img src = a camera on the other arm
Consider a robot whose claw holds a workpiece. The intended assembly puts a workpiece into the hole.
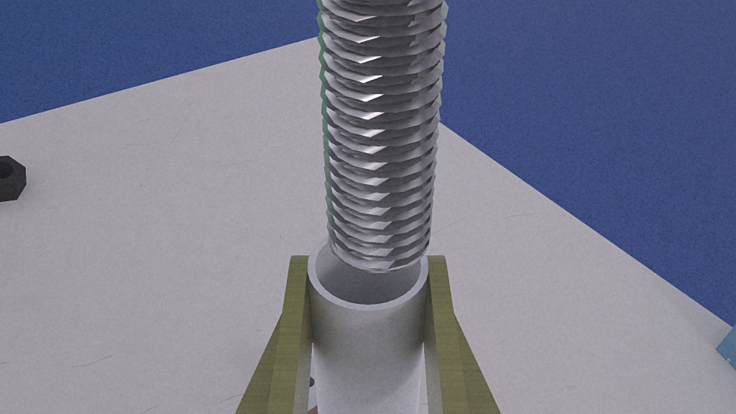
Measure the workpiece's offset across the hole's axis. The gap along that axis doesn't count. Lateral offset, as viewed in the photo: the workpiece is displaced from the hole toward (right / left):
Right
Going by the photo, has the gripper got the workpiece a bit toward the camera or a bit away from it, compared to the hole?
A bit toward the camera, 2.7 mm.
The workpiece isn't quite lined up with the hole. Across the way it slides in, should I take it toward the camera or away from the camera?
away
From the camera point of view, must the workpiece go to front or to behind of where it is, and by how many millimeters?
To behind, 2.7 mm
